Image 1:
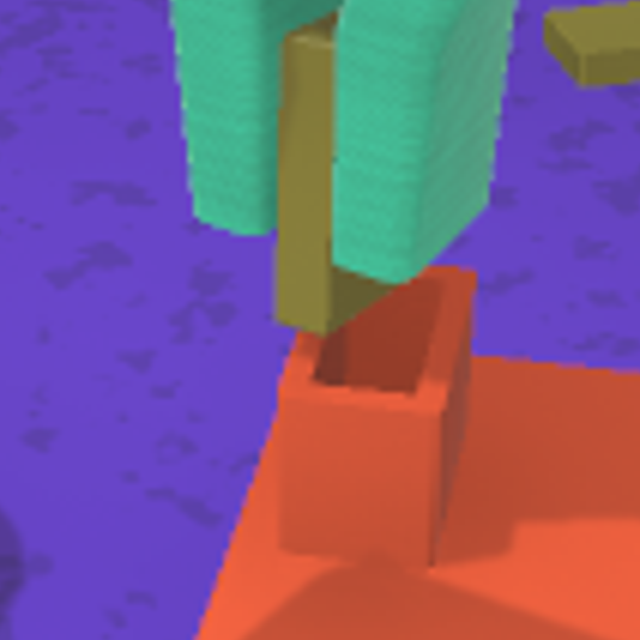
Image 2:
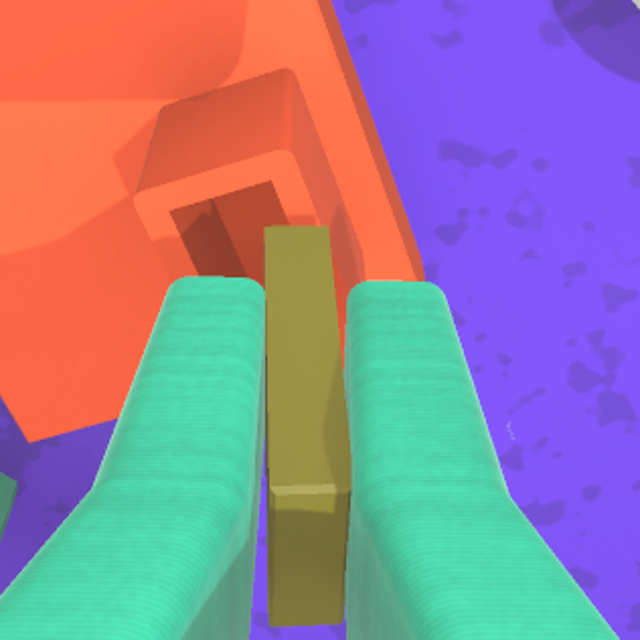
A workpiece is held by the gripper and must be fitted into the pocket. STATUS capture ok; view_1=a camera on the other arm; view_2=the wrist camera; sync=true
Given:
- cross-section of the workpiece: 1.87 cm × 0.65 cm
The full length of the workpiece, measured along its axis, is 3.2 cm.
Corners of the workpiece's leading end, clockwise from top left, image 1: (280, 324), (362, 270), (405, 281), (325, 337)
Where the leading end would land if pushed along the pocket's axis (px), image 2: (294, 275)
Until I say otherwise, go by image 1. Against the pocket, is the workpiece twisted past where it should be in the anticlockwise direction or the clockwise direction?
clockwise
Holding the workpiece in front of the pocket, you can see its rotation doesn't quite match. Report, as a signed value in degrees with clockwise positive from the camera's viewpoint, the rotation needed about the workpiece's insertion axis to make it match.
-20 degrees
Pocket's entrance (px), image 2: (258, 283)
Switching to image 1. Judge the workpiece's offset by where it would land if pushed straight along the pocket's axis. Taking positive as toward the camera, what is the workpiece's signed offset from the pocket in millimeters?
-0.9 mm
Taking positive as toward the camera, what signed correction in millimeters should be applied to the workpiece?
+0.9 mm
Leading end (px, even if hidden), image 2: (294, 290)
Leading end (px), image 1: (344, 302)
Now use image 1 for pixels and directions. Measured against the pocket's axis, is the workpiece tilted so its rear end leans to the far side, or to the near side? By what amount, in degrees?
8° to the far side
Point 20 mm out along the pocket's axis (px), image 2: (248, 412)
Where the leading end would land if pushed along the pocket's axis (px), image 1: (343, 324)
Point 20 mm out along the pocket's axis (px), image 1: (386, 166)
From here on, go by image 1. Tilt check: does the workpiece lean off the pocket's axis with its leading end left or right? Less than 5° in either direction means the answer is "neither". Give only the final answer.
neither
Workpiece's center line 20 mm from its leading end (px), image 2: (302, 445)
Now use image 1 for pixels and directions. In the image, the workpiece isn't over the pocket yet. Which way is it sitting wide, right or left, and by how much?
Left, 4.1 mm
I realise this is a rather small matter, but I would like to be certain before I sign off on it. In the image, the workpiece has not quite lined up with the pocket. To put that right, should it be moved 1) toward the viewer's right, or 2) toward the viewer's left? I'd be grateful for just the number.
1
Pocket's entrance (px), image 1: (380, 329)
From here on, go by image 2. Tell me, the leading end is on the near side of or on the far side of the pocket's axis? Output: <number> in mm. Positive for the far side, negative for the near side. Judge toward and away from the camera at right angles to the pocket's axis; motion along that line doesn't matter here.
-1.3
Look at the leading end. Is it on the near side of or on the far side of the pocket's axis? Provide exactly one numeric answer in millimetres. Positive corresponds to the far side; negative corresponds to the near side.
-1.3
